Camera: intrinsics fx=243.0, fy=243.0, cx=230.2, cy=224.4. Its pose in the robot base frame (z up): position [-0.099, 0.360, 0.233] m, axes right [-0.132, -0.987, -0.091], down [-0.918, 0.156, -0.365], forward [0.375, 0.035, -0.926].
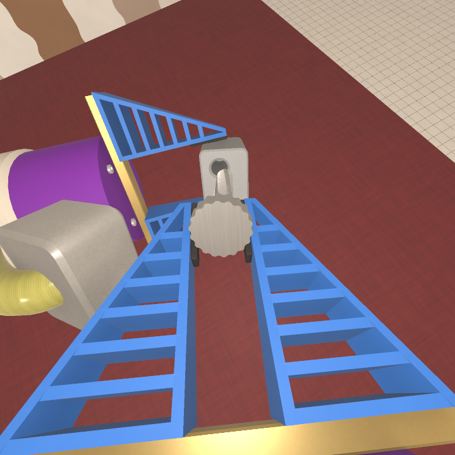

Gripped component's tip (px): [224, 176]
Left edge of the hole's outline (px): [211, 169]
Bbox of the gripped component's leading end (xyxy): [217, 168, 232, 183]
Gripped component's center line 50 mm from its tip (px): [221, 222]
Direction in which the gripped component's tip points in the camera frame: [0.00, -0.47, 0.88]
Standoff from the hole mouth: 12.9 mm
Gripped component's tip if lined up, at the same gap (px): [219, 175]
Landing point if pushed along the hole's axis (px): [224, 169]
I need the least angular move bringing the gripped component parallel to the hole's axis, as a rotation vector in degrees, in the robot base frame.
[2, -1, 2]
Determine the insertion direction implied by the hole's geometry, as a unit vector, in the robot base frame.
[0.77, 0.00, -0.63]
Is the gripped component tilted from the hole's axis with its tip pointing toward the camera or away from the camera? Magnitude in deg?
Away, 1°
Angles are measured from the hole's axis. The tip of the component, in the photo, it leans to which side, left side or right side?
right
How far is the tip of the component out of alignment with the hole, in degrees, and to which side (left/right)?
2 degrees, right
